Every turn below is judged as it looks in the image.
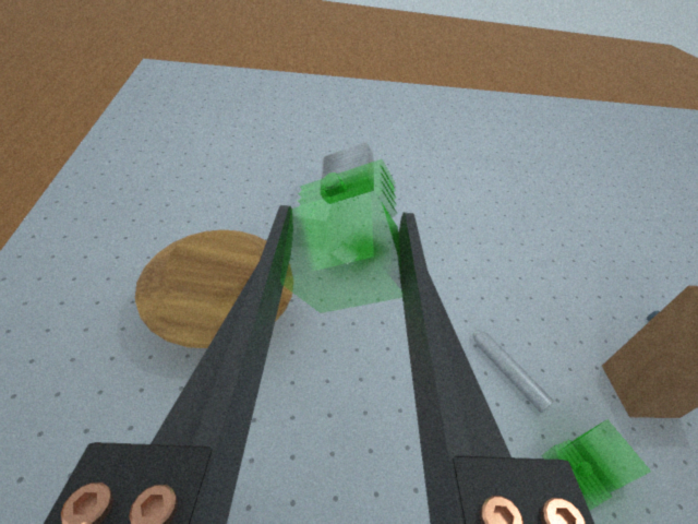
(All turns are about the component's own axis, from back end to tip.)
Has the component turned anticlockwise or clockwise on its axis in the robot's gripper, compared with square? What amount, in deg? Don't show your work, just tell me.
anticlockwise, 28.5 degrees

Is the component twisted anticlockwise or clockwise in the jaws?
anticlockwise
